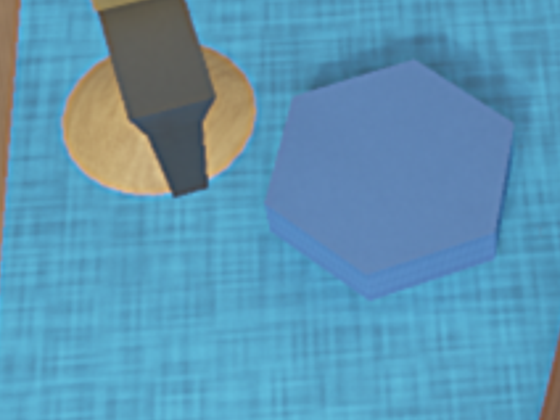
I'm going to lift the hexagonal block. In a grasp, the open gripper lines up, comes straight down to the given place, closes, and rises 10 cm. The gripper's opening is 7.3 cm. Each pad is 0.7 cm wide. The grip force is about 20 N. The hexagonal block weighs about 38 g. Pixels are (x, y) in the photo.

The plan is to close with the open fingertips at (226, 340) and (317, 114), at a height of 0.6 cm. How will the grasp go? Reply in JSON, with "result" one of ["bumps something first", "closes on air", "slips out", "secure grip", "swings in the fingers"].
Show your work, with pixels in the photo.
Way in: a finger hits the hexagonal block at (305, 96).
Answer: {"result": "bumps something first"}
